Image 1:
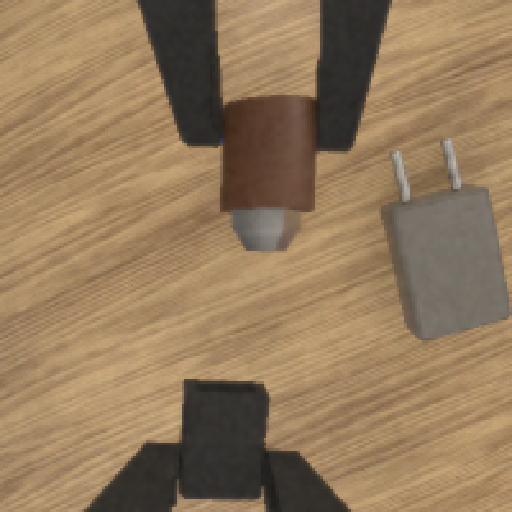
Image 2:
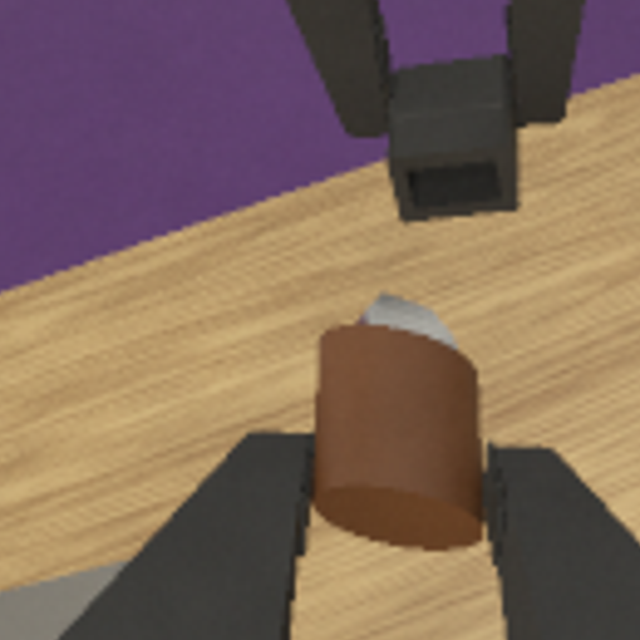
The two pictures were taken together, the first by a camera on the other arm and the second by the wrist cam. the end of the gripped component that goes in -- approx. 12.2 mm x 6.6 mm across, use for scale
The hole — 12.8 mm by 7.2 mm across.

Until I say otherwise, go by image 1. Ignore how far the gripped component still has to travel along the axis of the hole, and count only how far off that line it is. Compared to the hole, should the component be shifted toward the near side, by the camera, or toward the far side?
Toward the far side, 4.8 mm.
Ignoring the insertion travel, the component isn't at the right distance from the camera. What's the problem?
It's too close to the camera.
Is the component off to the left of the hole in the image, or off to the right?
It's off to the right.
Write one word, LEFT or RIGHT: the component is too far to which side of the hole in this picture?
RIGHT
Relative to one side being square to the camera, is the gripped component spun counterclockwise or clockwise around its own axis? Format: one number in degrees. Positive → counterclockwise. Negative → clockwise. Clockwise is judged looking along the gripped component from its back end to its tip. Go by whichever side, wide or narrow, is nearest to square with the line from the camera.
-32
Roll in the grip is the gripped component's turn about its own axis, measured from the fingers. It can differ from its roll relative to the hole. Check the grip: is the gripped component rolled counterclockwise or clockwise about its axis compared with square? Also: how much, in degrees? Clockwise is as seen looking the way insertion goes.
clockwise, 25°
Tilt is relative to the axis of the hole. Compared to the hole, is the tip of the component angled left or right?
Right.
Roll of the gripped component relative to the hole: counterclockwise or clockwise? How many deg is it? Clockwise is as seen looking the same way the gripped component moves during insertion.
clockwise, 40°
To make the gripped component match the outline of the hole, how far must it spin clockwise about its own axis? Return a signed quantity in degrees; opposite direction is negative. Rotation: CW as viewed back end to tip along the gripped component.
-40
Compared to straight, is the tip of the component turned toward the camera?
Yes
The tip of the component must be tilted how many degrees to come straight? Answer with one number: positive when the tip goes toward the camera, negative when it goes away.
-7°
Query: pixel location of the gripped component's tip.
[265, 251]
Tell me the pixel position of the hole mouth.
[225, 387]
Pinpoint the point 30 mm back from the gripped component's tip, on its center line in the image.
[268, 104]
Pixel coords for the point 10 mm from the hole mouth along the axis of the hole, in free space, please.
[229, 341]
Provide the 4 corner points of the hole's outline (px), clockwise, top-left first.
[194, 382], [253, 384], [257, 393], [196, 390]
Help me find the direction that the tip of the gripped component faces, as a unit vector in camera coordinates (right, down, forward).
[-0.03, 0.99, 0.10]
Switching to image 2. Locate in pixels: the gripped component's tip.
[399, 308]
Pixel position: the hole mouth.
[454, 185]
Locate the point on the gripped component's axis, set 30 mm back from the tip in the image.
[400, 518]
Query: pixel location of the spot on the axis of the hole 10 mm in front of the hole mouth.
[452, 231]
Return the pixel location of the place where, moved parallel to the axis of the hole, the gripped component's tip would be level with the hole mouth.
[410, 159]
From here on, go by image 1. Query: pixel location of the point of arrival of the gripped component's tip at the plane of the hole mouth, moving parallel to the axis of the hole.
[253, 395]
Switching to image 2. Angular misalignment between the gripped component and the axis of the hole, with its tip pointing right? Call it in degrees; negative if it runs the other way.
-3
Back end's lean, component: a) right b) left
a
